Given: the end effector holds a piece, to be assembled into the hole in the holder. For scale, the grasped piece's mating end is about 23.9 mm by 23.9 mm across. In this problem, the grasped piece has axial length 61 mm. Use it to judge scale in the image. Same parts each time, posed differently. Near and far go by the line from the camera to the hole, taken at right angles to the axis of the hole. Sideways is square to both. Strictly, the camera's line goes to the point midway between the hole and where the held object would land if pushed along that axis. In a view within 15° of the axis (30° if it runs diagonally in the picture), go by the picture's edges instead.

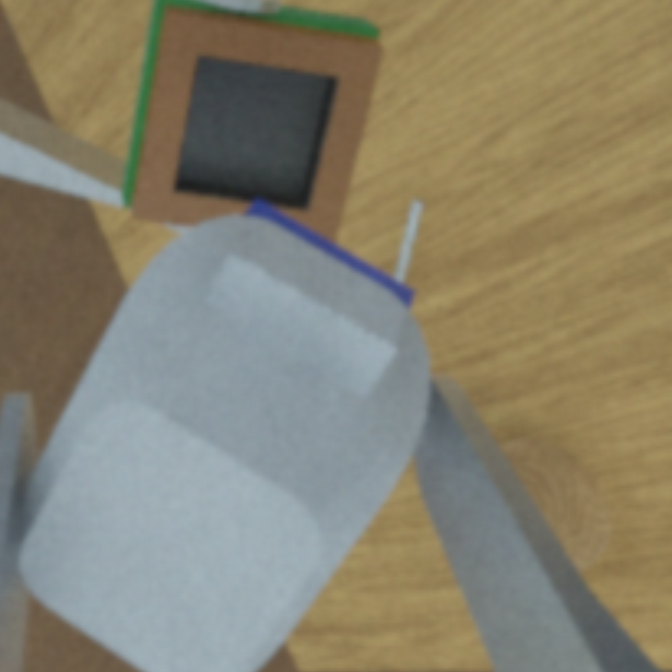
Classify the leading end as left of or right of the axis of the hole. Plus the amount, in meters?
0.005 m left

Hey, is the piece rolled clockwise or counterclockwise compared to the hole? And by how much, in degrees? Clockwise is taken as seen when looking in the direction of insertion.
16.5 degrees clockwise

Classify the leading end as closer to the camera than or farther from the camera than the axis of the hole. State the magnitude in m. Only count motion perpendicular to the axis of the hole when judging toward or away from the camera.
0.008 m farther

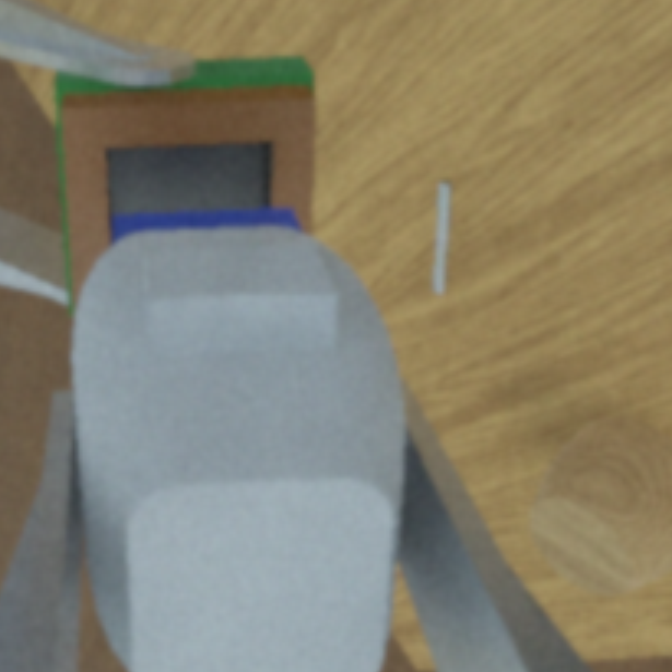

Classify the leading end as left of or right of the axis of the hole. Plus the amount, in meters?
0.000 m

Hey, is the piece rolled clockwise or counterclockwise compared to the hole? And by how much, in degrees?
0.0 degrees

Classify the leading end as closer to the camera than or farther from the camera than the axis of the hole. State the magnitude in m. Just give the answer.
0.000 m

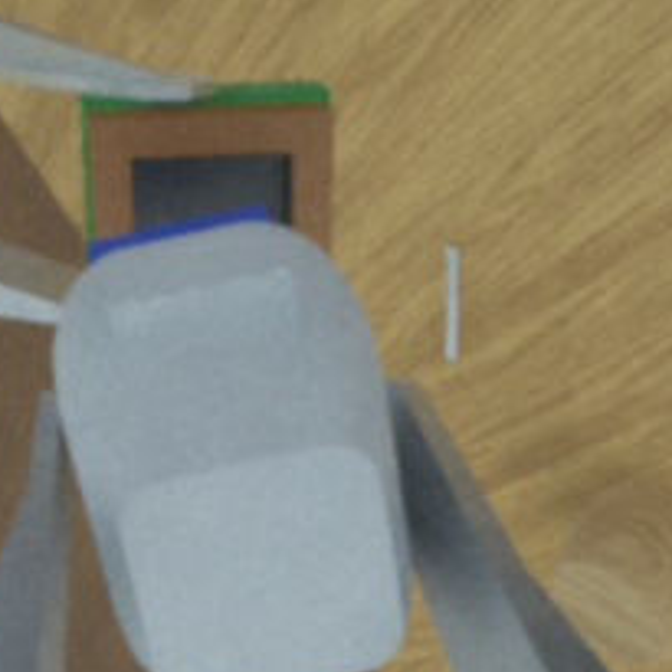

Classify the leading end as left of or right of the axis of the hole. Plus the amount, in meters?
0.006 m left

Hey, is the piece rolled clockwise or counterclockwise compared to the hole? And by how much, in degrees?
10.3 degrees counterclockwise

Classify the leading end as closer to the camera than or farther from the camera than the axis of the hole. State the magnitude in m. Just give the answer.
0.000 m

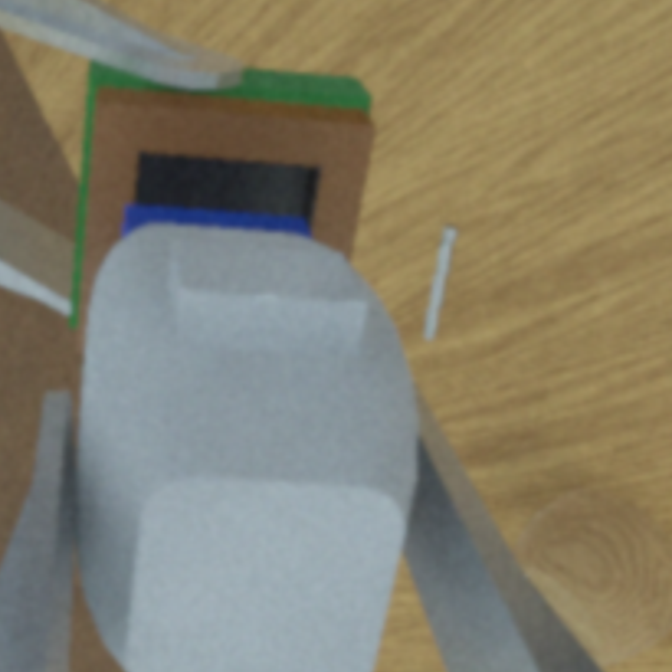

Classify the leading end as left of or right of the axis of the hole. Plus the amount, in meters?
0.003 m left

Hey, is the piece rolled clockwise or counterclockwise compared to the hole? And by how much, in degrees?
0.1 degrees counterclockwise

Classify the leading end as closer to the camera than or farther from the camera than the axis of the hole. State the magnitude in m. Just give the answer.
0.002 m farther

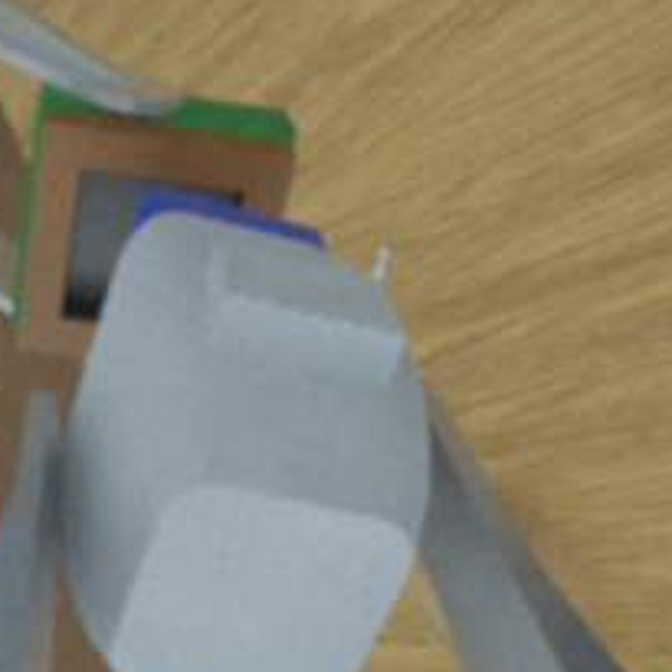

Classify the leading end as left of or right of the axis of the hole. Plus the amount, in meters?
0.008 m right

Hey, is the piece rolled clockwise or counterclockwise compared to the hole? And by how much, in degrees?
7.2 degrees clockwise

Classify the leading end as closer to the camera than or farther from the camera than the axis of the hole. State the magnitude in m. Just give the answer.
0.005 m closer

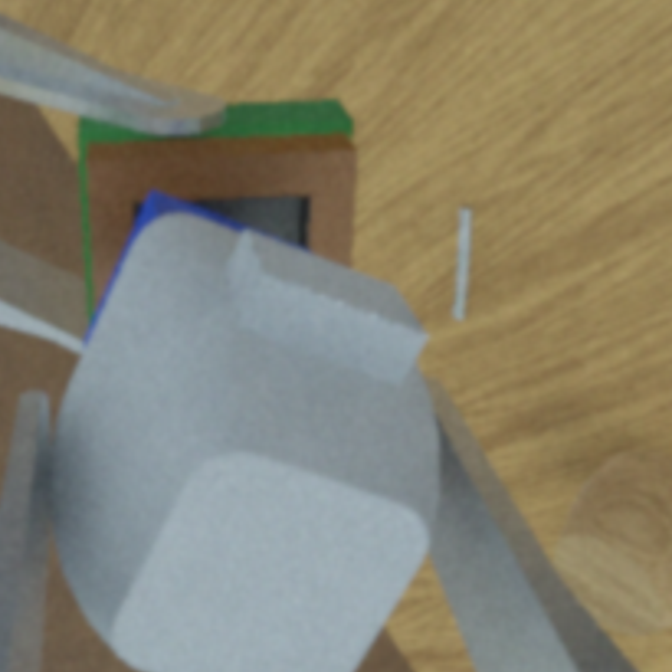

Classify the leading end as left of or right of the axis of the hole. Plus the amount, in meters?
0.004 m left

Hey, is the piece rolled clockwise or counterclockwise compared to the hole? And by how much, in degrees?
25.0 degrees clockwise

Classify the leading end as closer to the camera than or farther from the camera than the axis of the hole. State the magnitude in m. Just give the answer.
0.005 m closer

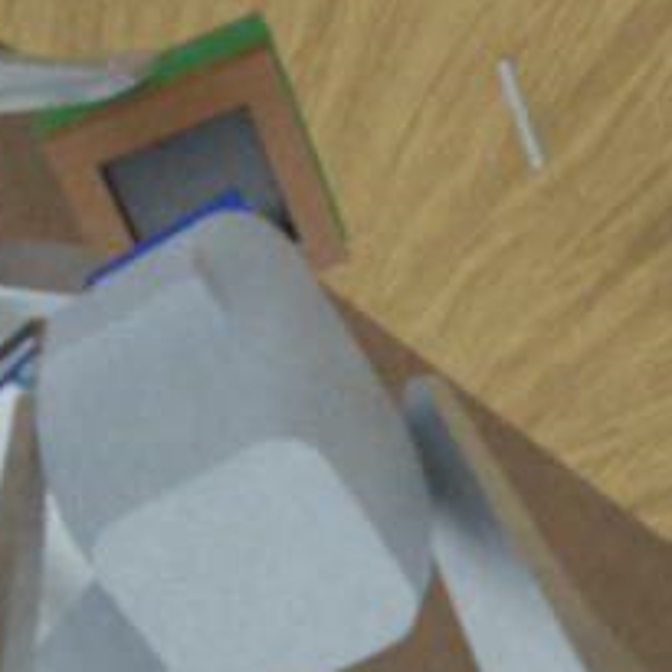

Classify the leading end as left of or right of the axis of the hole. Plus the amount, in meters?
0.002 m left

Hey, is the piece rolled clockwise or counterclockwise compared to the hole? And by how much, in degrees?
9.4 degrees counterclockwise

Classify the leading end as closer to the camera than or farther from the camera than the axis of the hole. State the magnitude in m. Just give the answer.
0.002 m farther

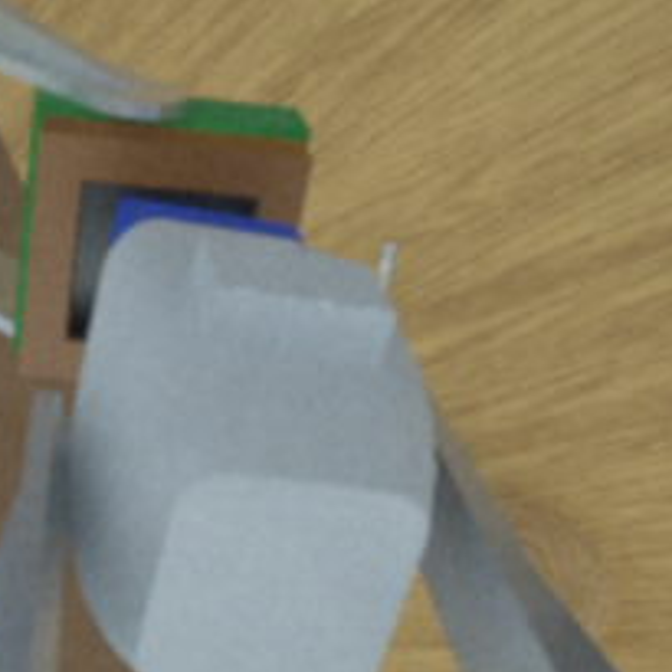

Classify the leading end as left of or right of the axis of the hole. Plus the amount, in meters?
0.004 m right

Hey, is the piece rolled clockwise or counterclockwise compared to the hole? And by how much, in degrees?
4.8 degrees clockwise

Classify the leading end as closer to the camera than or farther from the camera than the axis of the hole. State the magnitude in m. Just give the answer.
0.002 m closer
